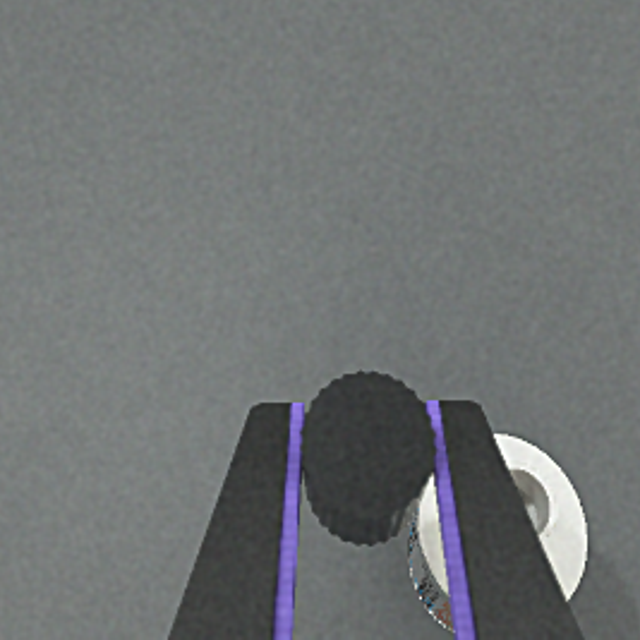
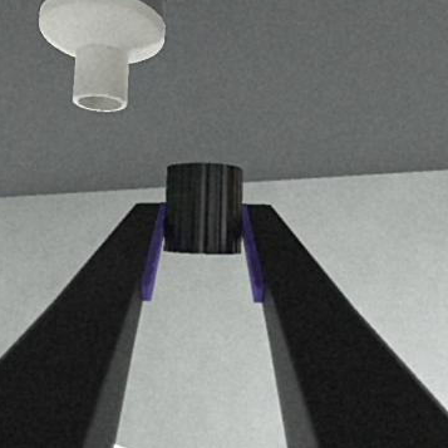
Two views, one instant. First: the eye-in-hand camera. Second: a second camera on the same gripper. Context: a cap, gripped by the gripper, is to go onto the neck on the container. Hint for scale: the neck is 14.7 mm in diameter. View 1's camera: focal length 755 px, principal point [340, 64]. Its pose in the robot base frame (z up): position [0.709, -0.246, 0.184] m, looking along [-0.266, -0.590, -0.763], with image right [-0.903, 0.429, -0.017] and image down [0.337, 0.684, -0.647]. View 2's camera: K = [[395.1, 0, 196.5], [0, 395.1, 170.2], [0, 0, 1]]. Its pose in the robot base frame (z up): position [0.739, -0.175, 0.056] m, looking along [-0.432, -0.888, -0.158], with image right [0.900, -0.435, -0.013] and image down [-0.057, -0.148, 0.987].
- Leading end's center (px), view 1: [364, 476]
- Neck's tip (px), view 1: [518, 503]
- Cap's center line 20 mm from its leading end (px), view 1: [367, 444]
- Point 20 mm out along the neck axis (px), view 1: [537, 479]
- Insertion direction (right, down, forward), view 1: [0.02, 0.65, 0.76]
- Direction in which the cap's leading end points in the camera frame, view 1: [0.00, 0.65, 0.76]
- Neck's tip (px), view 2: [100, 103]
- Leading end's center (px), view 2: [204, 169]
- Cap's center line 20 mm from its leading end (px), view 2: [202, 243]
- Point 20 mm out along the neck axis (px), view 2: [96, 174]
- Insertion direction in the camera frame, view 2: [0.01, -0.99, 0.16]
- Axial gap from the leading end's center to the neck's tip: 17.9 mm
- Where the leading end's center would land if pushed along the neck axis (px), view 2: [205, 105]
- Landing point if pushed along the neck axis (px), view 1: [363, 497]

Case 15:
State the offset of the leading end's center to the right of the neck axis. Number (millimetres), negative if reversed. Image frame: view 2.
29.2

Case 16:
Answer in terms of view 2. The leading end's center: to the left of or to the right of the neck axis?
Right

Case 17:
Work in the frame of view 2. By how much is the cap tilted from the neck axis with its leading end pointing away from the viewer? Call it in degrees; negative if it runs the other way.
-1

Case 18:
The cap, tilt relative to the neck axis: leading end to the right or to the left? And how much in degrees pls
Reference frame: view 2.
Right, 1°

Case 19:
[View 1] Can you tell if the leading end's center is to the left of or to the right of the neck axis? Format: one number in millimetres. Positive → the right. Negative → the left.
-29.3

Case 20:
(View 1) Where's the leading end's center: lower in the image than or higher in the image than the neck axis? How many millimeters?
Higher, 1.0 mm

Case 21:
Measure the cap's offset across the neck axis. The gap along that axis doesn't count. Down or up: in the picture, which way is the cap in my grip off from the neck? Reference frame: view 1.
up
